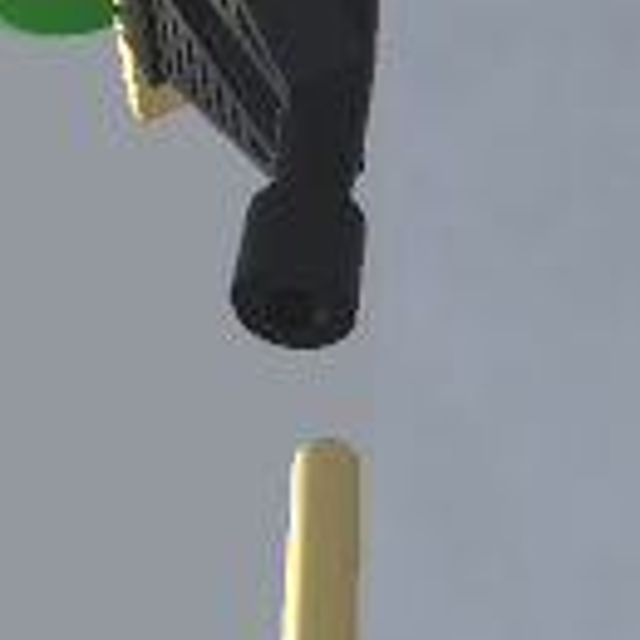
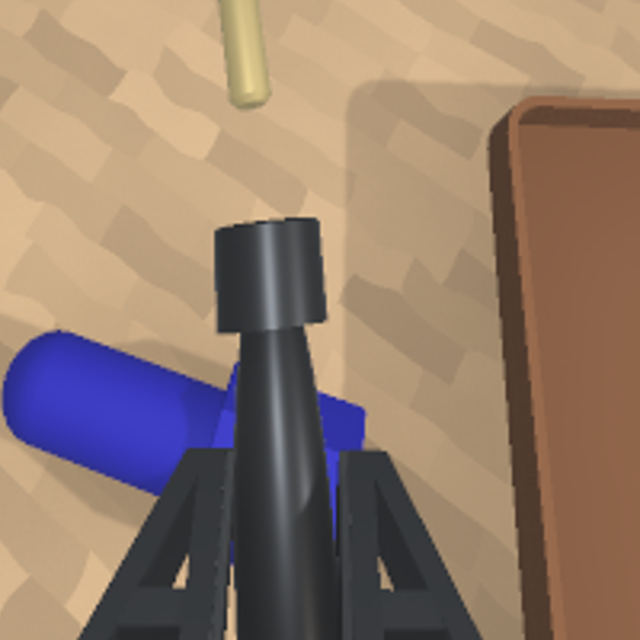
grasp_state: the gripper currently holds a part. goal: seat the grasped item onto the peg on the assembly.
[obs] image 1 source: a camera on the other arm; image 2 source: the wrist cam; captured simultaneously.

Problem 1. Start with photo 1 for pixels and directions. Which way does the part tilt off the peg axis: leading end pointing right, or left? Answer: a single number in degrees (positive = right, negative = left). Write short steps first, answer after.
Leading end at [292, 309]
20 mm back along its center line: [319, 140]
If it were straight, that would be at [305, 151]
The difference has a component of 13.7 px right
At about 9.44 px/mm, that's 13.7 / 9.44 = 1.5 mm
Its tail end leans asin(1.5 / 20) = 4° that way, so its leading end points left
=> -4

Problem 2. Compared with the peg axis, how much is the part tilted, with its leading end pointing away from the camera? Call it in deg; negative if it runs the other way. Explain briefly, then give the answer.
Leading end at [292, 309]
20 mm back along its center line: [319, 140]
If it were straight, that would be at [305, 151]
The difference has a component of 12.7 px toward the camera
At about 7.33 px/mm, that's 12.7 / 7.33 = 1.7 mm
Its tail end leans asin(1.7 / 20) = 5° that way, so its leading end points away from the camera
=> 5

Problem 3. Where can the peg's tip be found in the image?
[327, 452]

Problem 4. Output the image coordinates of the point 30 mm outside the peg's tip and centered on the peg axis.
[339, 179]

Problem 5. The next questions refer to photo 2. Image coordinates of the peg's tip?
[251, 105]

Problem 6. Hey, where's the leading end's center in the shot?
[266, 224]

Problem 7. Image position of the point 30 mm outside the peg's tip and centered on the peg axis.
[289, 402]

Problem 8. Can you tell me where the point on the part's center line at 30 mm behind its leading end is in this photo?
[287, 591]

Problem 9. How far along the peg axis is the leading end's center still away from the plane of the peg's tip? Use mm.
13.9 mm

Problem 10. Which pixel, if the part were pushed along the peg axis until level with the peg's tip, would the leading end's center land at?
[250, 97]

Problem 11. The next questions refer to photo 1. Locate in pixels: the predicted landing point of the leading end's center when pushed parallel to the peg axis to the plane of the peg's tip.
[281, 450]

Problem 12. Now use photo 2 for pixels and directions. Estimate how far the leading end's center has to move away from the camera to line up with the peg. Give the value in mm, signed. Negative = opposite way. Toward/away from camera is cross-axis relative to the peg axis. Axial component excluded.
3.8

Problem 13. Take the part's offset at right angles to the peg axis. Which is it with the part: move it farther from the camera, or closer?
Move it farther from the camera, 3.8 mm.

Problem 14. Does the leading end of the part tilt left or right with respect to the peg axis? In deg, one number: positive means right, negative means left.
5

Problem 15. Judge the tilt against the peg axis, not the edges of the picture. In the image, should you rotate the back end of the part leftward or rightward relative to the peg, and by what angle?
Rightward, 5°

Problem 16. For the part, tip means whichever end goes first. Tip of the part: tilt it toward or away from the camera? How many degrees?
Away, 4°

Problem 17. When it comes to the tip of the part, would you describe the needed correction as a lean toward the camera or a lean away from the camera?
Away
